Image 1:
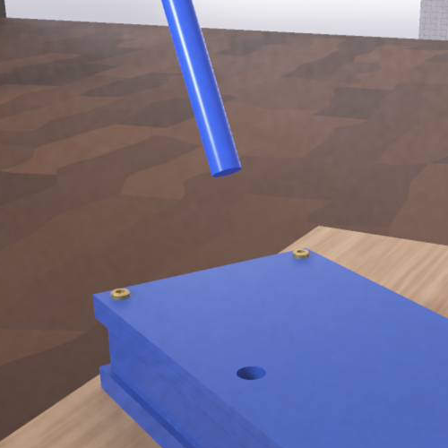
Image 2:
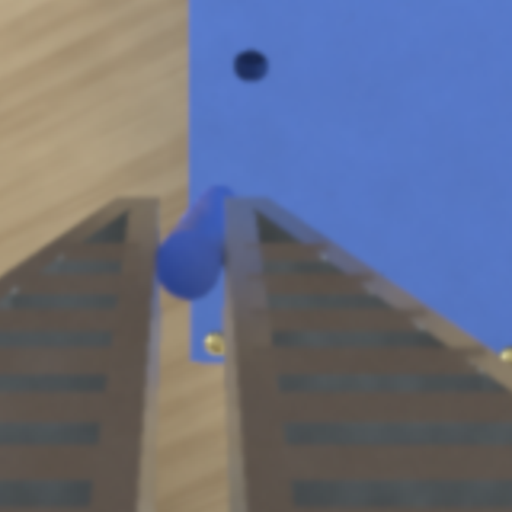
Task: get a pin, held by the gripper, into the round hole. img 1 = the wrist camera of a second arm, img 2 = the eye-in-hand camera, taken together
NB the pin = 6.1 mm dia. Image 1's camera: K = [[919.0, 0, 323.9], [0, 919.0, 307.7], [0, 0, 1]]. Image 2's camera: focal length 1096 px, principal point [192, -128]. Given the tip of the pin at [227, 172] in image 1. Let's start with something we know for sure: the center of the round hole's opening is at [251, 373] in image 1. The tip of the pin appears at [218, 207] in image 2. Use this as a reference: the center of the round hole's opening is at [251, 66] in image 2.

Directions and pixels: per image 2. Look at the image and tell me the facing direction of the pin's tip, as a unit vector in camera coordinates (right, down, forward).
[0.07, 0.20, 0.98]

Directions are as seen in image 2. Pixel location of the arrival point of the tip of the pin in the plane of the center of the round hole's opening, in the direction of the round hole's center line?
[231, 55]

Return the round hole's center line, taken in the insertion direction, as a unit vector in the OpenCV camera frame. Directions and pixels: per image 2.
[0.07, -0.31, 0.95]

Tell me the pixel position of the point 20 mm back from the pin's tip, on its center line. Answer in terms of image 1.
[199, 78]

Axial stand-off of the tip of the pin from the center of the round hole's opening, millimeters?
45.7 mm

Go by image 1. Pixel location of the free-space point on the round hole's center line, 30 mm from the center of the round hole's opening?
[249, 245]

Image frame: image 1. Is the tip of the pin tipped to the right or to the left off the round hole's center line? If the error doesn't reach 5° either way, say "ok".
Right

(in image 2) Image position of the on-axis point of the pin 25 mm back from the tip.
[207, 227]

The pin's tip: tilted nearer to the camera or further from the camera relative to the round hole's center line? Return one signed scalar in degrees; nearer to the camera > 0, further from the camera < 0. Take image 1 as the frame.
26

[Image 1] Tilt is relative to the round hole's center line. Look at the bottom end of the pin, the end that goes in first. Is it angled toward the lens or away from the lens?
toward

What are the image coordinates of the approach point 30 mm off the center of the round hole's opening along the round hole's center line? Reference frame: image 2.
[246, 158]

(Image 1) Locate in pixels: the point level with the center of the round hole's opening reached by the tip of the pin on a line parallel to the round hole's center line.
[232, 373]
